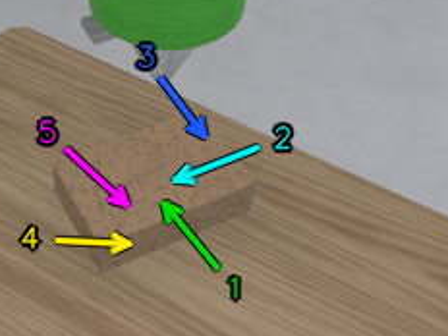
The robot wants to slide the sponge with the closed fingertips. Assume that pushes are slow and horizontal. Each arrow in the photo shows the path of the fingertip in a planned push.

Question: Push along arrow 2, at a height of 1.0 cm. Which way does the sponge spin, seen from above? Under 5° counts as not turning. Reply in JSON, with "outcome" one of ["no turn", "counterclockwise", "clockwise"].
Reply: {"outcome": "no turn"}
